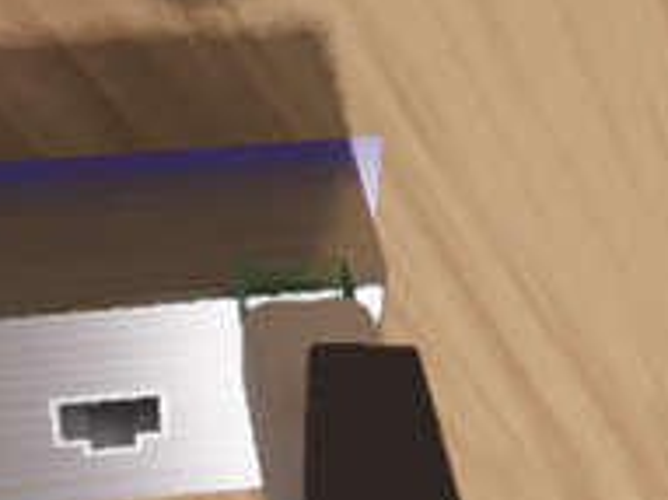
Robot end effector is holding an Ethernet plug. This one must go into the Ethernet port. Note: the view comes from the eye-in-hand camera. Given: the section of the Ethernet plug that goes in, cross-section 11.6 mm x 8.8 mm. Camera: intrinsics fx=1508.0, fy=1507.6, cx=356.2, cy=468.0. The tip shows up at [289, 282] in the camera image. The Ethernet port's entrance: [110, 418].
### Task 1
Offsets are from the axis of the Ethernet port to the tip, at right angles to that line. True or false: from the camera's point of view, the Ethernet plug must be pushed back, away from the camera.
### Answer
True

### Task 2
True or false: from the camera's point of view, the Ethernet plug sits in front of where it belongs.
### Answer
True

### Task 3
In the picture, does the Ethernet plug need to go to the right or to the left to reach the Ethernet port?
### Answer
It needs to go to the left.

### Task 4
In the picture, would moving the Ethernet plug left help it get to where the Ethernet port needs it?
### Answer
Yes

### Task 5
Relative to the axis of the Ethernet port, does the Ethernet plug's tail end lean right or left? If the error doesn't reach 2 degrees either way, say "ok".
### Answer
ok

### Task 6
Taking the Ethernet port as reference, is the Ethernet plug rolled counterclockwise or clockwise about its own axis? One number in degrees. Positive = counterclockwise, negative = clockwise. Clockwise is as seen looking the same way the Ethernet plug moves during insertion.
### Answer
-3

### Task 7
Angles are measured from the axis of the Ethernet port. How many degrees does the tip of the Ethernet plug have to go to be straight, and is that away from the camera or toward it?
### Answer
18°, toward the camera

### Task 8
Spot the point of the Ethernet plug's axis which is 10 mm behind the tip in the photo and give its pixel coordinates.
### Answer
[300, 324]

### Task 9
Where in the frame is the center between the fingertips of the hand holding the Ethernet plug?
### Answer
[352, 416]

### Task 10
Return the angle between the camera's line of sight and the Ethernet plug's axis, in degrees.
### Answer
27

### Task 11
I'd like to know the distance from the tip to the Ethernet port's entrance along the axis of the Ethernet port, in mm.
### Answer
1.4

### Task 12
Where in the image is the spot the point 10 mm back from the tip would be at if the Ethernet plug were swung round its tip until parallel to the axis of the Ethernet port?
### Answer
[303, 348]

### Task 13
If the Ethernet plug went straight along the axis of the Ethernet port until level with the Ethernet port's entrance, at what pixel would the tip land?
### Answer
[287, 273]

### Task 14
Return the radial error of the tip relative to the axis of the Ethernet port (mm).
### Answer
29.8
